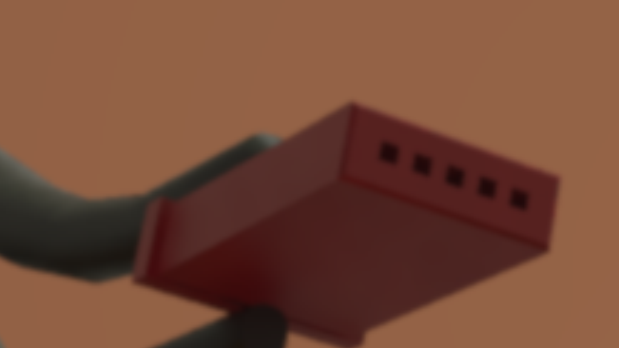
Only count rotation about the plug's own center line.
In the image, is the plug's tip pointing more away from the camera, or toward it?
Toward
